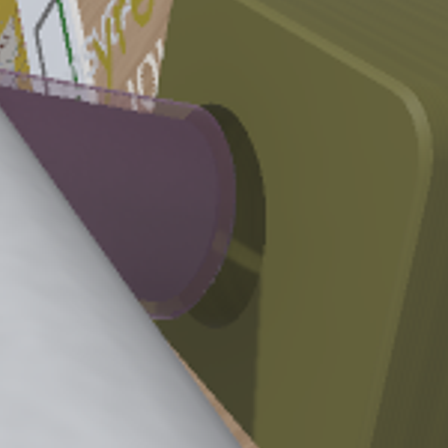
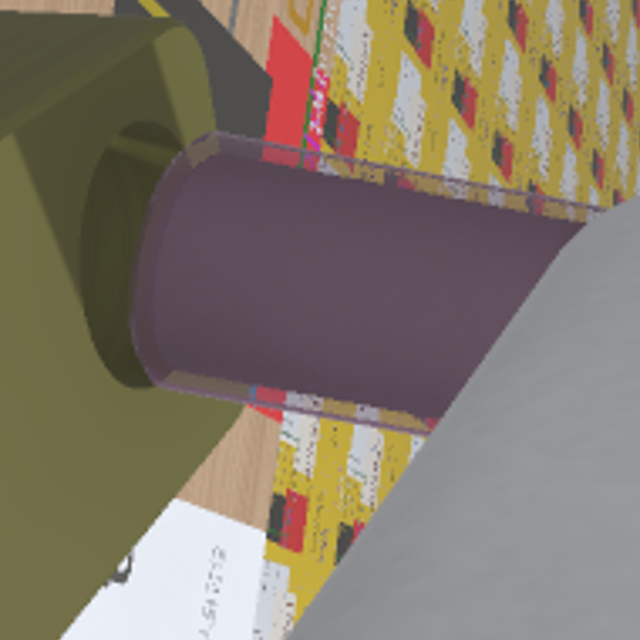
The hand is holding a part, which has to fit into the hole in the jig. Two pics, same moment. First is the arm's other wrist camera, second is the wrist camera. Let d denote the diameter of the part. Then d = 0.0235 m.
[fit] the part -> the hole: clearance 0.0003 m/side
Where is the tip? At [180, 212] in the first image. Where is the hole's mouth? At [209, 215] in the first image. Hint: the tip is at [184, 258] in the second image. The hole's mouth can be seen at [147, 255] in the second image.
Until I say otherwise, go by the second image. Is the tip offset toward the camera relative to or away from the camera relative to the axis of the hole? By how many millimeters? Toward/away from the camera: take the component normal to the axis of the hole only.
away, 0.1 mm
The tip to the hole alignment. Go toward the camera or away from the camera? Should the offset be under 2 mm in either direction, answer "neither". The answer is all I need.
neither
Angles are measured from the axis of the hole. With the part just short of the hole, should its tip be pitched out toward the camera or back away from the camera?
Back away from the camera
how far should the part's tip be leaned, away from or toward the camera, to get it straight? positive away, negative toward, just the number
+3°
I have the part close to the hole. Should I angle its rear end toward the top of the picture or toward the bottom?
Top
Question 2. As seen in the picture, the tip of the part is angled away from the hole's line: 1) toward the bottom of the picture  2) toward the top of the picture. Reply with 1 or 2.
2
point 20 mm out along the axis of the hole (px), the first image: [25, 208]
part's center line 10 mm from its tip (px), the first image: [92, 196]
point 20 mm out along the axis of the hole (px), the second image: [371, 264]
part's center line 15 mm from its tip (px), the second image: [352, 290]
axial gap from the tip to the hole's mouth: 3.3 mm
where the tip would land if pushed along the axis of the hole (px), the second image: [147, 257]
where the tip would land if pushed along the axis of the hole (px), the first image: [210, 213]
